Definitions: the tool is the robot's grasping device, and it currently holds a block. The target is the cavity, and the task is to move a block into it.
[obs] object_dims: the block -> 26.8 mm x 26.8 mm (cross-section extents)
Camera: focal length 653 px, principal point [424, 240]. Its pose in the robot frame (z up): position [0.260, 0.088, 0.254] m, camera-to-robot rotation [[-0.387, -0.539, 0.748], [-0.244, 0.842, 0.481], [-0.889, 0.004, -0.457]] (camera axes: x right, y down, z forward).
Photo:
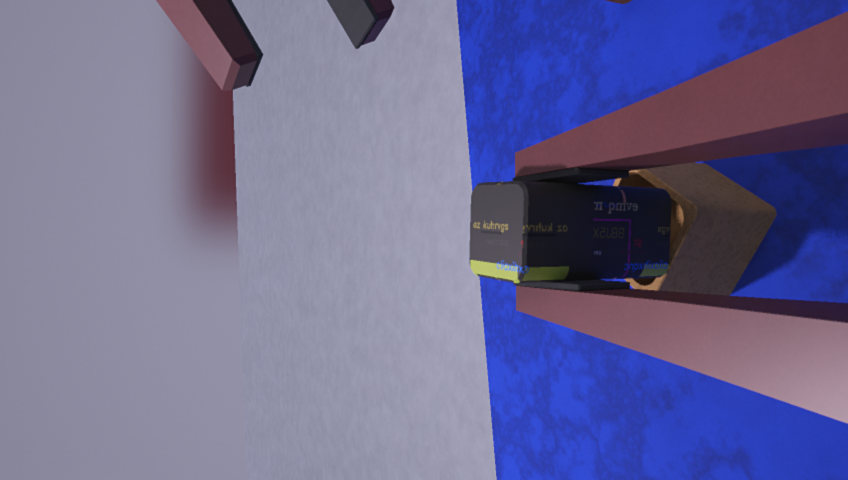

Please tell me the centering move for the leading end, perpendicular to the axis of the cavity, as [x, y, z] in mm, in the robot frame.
[2.3, 0.1, 0.0]

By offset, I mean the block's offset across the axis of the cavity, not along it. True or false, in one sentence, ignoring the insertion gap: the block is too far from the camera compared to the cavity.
False, it is not too far from the camera.

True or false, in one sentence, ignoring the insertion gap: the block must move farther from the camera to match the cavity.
True, it must move farther from the camera.

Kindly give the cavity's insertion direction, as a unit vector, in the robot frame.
[0.00, 0.00, -1.00]

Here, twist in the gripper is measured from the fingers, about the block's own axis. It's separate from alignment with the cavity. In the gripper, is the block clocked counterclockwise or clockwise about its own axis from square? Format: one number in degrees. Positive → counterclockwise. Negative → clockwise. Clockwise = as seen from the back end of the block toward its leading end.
-3.5

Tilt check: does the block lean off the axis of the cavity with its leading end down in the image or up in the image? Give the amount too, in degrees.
0.2° down

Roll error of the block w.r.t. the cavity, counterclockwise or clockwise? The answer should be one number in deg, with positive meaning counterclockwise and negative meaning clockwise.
29.6

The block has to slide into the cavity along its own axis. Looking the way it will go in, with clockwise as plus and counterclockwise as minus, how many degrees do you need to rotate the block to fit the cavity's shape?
+29.6°

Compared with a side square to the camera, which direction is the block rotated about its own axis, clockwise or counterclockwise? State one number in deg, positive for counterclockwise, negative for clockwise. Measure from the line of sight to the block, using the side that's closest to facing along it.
-2.1

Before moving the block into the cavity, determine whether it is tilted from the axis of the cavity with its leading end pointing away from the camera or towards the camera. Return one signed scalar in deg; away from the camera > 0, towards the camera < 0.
1.2

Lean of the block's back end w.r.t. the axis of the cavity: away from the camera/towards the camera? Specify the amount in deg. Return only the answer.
1.2° towards

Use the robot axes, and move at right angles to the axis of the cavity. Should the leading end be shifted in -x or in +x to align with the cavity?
+x
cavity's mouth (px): [637, 228]
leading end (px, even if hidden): [637, 231]
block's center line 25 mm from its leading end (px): [575, 231]
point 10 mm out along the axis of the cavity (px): [613, 228]
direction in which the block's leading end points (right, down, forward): [0.88, 0.00, 0.48]
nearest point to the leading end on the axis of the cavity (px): [632, 228]
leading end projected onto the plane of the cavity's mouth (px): [642, 231]
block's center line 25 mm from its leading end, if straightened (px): [574, 231]
